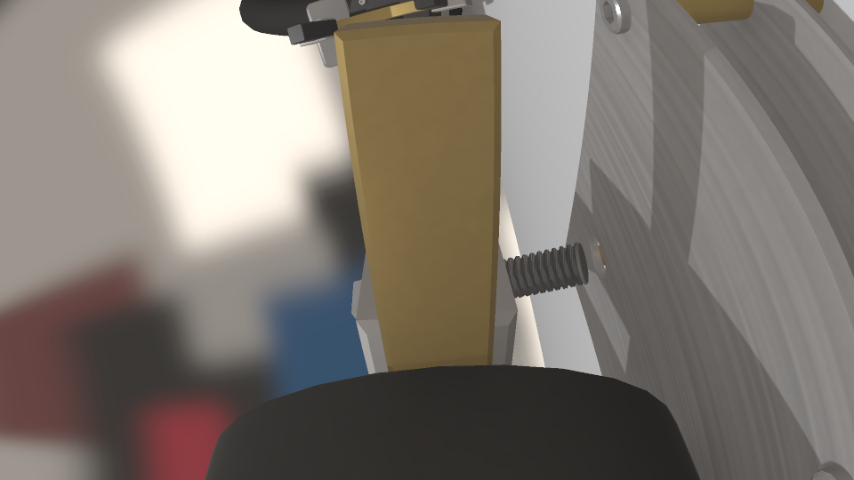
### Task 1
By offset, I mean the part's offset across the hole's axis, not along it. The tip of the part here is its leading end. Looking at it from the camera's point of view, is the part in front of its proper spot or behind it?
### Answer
front
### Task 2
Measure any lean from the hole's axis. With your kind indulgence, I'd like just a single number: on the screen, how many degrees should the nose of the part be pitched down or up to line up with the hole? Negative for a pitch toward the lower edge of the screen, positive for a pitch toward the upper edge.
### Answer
+3°
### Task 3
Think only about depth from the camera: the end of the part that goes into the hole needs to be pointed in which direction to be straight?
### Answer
Away from the camera
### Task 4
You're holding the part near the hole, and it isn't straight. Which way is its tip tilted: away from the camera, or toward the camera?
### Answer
toward
